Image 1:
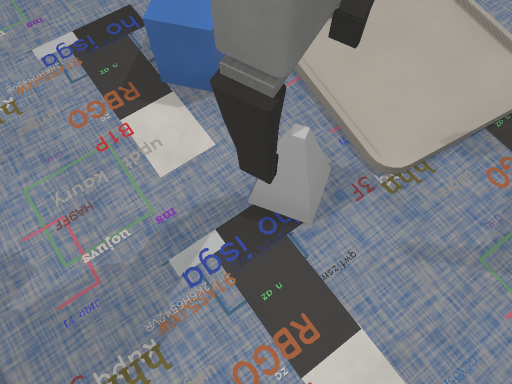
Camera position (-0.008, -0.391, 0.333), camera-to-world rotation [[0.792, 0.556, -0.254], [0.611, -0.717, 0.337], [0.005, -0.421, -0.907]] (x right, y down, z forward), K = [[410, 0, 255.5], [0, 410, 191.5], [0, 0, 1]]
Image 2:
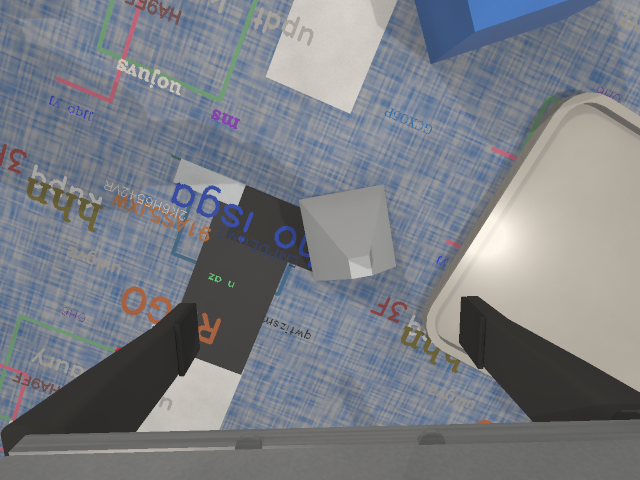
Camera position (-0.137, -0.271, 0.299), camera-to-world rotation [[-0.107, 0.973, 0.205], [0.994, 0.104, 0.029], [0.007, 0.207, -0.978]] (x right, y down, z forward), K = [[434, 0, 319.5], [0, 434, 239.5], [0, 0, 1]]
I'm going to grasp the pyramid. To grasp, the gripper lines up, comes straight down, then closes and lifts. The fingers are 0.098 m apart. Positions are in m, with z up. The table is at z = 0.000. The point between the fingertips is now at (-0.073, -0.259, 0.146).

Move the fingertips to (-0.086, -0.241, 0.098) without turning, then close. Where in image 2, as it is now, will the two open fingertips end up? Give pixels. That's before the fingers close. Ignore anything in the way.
(263, 265) and (468, 260)

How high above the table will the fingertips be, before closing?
0.098 m

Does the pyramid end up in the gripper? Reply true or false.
false
